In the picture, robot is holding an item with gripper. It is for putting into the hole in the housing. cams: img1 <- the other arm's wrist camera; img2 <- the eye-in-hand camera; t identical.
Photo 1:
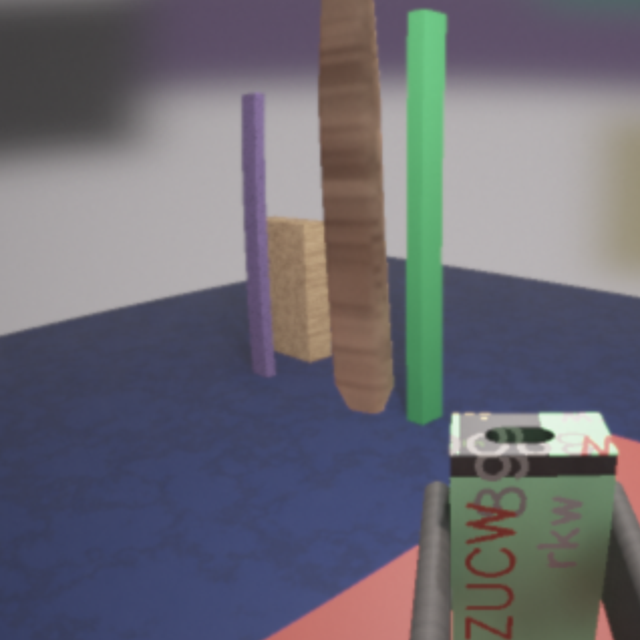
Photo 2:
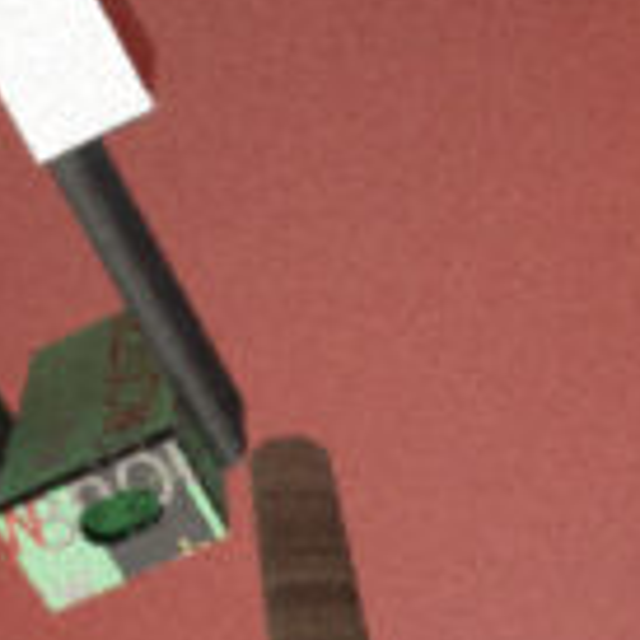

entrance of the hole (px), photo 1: [520, 435]
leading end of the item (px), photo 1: [365, 408]
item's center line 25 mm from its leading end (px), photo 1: [355, 248]
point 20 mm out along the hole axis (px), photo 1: [523, 314]
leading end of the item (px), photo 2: [286, 446]
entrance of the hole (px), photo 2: [119, 517]
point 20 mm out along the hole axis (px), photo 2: [112, 603]
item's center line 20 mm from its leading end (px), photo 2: [300, 528]
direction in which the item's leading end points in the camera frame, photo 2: [-0.06, -0.44, 0.90]
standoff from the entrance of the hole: 5.7 mm
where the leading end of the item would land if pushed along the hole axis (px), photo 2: [284, 425]
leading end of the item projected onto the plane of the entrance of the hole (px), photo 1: [367, 440]

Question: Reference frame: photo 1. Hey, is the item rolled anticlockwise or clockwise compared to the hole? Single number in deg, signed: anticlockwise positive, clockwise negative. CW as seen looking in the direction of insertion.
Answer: -26

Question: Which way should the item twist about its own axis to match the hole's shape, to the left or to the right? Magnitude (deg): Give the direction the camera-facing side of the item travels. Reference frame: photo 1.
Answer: right, 26°

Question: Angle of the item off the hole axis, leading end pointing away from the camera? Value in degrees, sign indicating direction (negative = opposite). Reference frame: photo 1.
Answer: 0

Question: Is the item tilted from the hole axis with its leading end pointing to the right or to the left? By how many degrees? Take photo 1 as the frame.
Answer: right, 1°

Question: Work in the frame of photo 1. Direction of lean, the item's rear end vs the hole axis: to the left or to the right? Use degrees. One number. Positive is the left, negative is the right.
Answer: 1

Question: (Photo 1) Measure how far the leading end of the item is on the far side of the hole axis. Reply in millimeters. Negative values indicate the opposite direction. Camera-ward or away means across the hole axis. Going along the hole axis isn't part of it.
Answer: -1.6

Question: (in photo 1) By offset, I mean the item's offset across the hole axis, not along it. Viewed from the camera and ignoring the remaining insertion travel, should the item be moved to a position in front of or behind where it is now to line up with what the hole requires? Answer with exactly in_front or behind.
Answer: behind

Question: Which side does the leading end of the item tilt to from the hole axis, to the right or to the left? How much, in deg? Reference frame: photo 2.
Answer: left, 1°

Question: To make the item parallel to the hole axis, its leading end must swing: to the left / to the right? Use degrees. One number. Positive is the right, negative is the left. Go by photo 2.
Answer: 1
